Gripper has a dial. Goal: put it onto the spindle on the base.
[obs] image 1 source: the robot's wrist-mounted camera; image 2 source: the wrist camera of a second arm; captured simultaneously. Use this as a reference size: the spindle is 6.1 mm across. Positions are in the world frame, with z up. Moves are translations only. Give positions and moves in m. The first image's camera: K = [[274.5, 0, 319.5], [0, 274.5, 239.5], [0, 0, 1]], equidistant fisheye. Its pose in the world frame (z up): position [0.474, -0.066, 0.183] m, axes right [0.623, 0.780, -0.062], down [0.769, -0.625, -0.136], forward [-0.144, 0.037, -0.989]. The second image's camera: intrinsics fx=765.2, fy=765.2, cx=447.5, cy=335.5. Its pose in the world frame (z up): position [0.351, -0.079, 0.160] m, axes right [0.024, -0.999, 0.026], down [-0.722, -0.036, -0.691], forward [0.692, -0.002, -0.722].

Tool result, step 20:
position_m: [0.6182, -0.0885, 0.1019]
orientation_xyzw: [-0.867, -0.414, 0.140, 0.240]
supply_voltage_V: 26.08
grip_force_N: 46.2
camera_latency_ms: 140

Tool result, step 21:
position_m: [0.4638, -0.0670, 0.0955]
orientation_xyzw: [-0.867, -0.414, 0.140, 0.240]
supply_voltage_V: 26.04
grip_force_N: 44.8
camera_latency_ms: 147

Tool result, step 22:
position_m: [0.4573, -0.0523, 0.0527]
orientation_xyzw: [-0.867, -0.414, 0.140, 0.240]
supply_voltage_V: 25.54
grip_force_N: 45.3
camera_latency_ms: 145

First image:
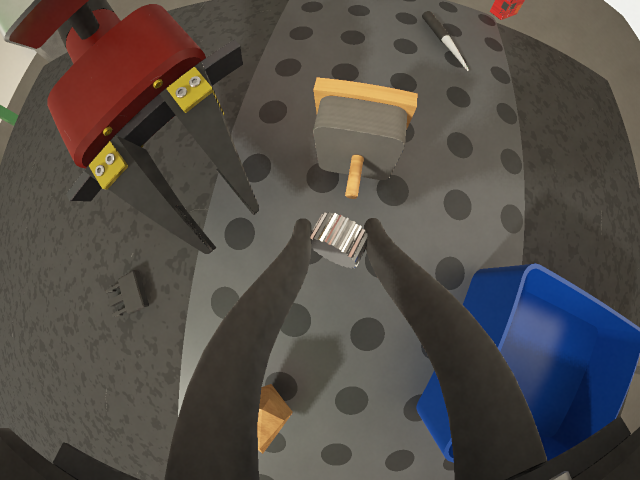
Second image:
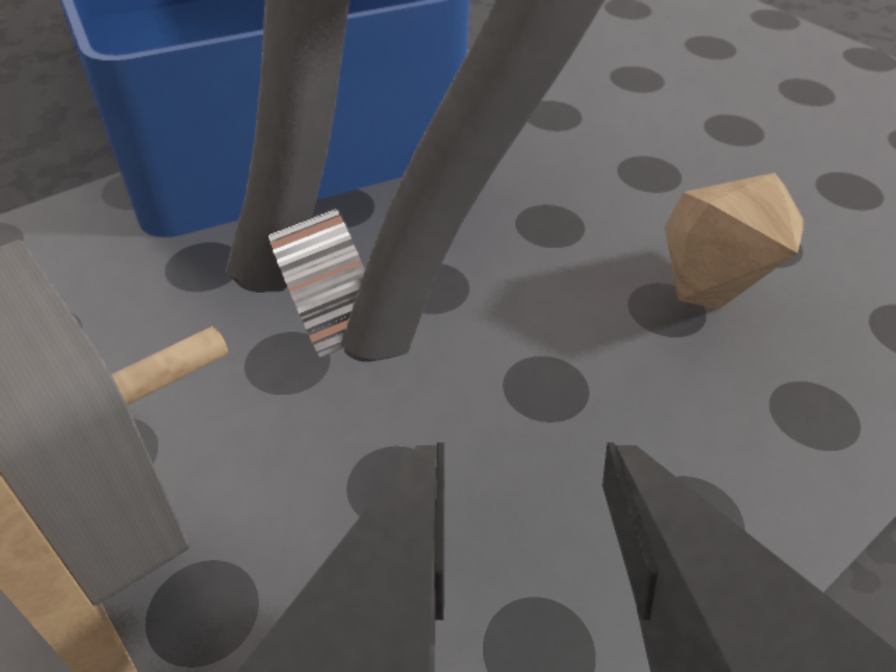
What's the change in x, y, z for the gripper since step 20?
[-0.1609, 0.0362, -0.0492]

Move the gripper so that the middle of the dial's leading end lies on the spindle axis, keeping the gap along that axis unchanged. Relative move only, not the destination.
[0.0002, 0.0002, -0.0019]
